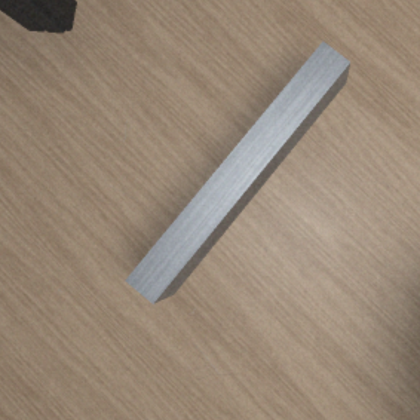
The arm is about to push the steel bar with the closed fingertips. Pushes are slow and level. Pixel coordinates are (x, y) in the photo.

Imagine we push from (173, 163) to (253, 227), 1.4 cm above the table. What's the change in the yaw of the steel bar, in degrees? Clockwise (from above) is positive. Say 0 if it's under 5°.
-30
